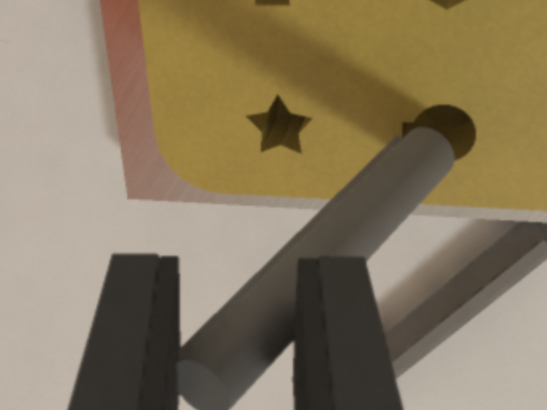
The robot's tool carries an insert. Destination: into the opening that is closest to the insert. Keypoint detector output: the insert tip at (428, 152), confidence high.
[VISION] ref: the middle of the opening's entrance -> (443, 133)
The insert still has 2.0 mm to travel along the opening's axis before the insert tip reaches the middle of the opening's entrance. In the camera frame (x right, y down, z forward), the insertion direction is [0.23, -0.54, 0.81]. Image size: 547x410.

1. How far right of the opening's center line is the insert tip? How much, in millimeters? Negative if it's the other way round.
-1.4
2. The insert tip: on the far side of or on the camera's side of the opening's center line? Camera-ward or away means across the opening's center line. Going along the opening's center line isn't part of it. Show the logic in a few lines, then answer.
Tip at (428, 152), opening at (443, 133)
Gap along the axis ≈ 2.0 mm
Pushed straight in, it lands at (430, 145)
Its miss has a component of 14.3 px away from the camera
Scale that way ≈ 6.87 px/mm
Offset = 14.3 / 6.87 = 2.1 mm
Answer: far side
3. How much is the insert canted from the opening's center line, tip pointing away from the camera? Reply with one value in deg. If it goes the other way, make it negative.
-9
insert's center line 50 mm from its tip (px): (206, 382)
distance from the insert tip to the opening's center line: 2.5 mm
